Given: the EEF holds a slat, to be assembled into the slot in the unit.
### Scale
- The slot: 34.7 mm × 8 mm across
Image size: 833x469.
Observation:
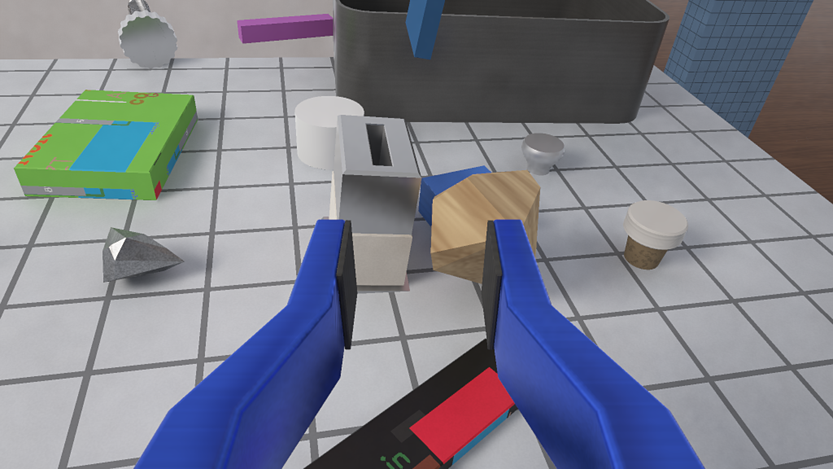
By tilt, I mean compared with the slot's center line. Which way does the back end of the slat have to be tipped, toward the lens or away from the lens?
Away from the lens
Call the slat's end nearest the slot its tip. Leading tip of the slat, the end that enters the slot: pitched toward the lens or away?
Away
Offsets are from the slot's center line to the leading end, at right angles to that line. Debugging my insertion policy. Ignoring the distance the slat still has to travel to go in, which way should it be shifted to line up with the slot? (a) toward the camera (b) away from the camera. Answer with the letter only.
a
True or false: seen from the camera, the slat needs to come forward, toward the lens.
True
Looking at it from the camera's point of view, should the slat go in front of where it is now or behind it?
front
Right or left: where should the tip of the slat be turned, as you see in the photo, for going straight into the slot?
right
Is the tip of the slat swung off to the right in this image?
No.
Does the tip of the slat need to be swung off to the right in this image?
Yes.
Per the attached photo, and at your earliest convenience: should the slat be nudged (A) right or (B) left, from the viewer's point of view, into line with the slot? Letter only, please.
B
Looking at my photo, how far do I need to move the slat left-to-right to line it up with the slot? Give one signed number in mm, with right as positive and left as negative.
-9.8 mm
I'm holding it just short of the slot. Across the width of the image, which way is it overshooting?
To the right.
